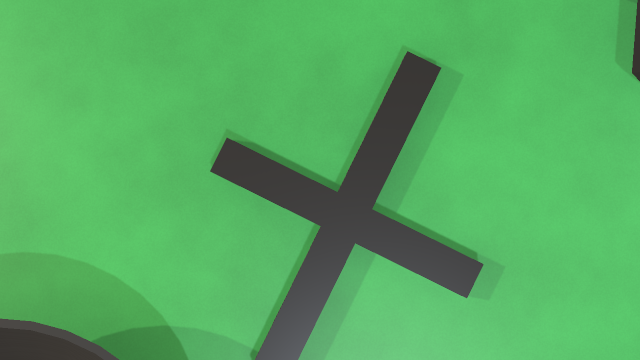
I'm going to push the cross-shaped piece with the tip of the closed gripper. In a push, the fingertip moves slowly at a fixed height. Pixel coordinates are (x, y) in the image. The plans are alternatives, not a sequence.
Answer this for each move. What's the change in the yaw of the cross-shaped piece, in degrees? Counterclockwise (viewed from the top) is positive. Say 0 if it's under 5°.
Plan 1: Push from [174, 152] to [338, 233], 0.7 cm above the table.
9
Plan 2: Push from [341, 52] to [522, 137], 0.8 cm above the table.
-40
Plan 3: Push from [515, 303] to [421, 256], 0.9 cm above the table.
0
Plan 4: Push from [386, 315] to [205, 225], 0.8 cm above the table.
-46
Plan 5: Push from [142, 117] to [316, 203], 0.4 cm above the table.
0
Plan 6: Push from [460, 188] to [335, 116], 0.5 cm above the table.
29
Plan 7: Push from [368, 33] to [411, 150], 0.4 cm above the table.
-22
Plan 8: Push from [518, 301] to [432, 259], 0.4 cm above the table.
0
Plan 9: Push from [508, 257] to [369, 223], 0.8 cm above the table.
-10
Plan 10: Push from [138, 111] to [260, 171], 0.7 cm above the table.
0
